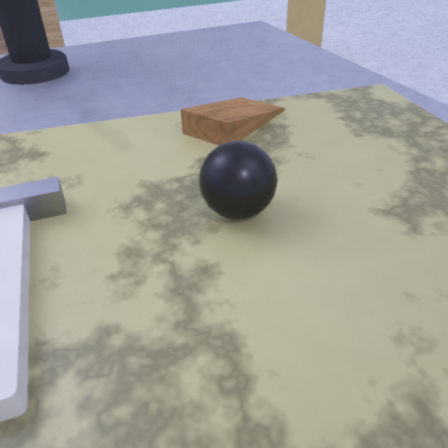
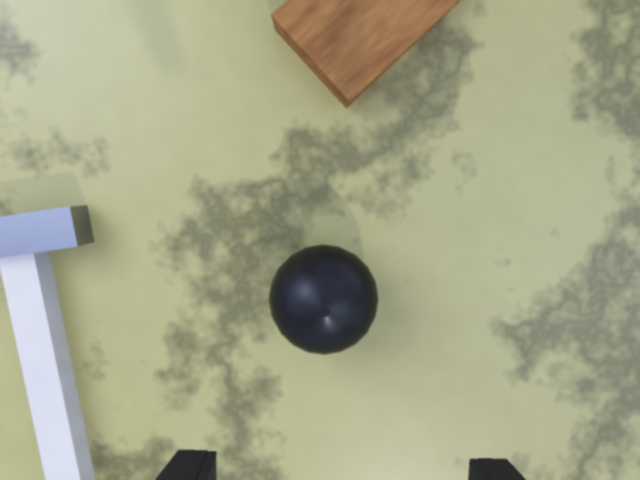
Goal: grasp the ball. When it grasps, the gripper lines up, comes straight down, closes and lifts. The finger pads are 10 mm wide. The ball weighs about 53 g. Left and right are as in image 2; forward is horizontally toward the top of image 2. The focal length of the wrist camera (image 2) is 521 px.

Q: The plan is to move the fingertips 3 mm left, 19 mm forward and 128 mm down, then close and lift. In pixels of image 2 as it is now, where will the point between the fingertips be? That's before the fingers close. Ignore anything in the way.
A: [325, 301]

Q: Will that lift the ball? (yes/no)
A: yes
